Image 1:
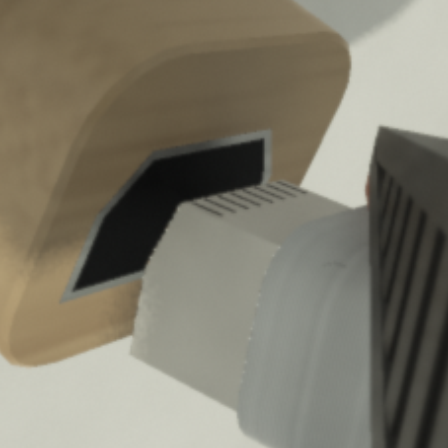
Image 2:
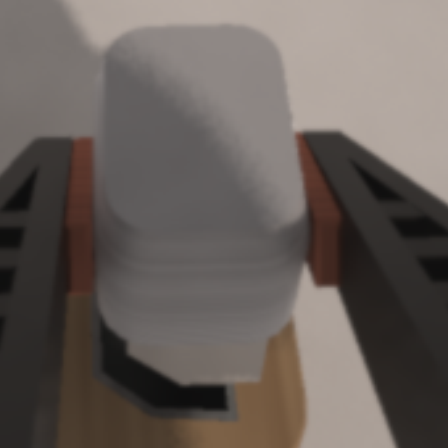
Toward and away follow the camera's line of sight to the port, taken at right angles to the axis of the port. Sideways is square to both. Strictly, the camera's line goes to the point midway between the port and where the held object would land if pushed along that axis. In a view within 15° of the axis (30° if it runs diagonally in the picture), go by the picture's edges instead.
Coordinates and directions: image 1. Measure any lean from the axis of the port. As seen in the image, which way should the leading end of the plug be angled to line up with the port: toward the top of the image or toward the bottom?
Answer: top
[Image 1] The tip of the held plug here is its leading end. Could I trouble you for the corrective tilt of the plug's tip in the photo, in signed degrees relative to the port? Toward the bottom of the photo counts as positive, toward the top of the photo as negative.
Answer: -15°
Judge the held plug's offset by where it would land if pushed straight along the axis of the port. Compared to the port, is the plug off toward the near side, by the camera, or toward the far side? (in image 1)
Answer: Toward the far side, 0.8 mm.
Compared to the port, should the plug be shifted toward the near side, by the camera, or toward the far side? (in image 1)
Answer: Toward the near side, 0.8 mm.
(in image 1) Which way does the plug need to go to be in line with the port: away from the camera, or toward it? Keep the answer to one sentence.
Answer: It needs to go toward the camera.
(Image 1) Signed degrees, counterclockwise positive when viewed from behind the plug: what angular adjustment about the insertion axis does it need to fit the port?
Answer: +2
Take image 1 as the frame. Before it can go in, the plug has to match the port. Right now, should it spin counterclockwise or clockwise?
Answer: counterclockwise
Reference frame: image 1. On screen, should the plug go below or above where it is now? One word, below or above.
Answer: above
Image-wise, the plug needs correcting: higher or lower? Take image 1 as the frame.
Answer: Higher
